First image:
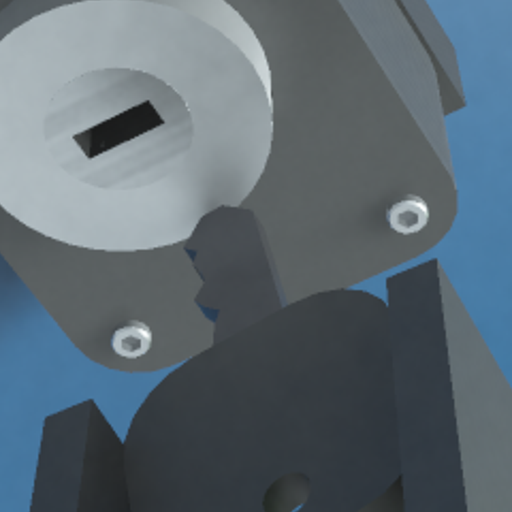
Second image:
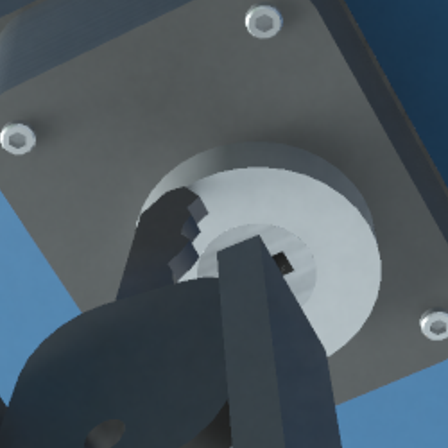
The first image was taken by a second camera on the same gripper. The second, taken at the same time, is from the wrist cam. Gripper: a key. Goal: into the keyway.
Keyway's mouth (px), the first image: [118, 129]
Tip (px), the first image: [217, 219]
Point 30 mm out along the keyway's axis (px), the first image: [101, 363]
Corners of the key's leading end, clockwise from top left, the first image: [201, 216], [222, 205], [234, 222], [213, 234]
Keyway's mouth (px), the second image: [256, 274]
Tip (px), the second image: [179, 197]
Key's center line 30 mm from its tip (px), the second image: [129, 386]
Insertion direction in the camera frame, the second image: [0.03, -0.38, 0.93]
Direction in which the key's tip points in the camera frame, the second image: [0.18, -0.44, 0.88]
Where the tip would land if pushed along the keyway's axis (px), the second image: [179, 195]
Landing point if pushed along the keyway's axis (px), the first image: [217, 217]
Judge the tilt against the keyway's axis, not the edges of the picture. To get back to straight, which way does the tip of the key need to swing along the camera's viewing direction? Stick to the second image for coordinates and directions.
Away from the camera
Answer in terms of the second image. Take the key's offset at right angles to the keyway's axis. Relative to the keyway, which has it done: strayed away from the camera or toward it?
toward
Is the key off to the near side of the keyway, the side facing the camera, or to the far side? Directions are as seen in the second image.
near
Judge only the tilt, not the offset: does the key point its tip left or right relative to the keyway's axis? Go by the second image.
Right
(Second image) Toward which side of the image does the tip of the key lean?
Right
